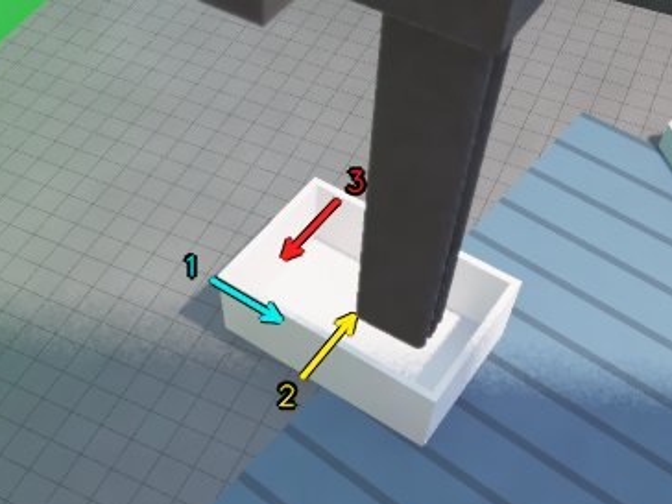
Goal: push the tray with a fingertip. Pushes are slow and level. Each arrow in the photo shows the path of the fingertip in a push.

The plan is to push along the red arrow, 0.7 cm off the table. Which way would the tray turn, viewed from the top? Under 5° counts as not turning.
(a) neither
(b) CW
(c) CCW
c
